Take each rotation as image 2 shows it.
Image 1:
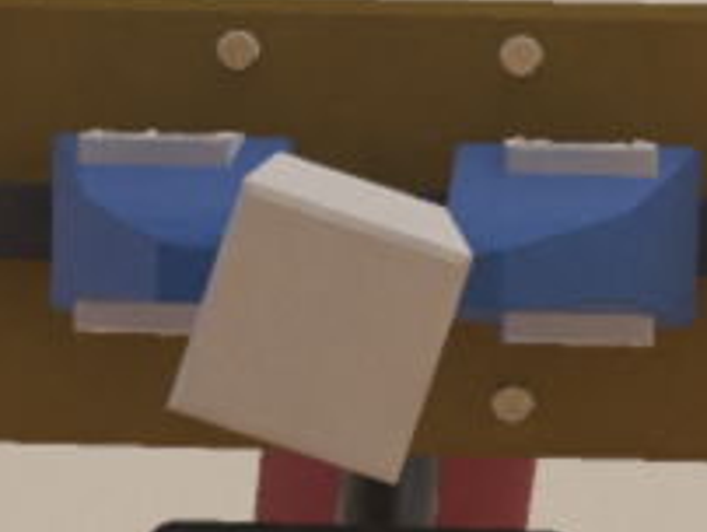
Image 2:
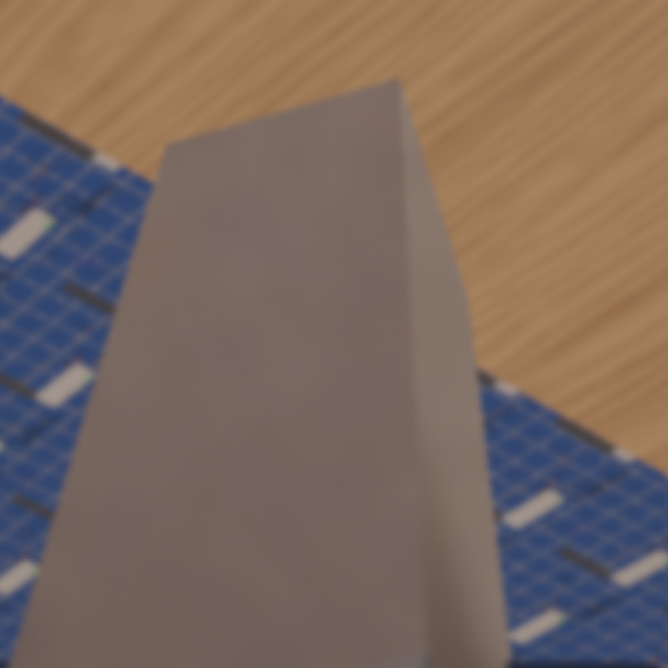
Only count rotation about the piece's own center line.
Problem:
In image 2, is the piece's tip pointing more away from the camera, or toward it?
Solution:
away
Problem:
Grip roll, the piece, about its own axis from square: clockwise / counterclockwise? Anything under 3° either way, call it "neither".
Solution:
counterclockwise
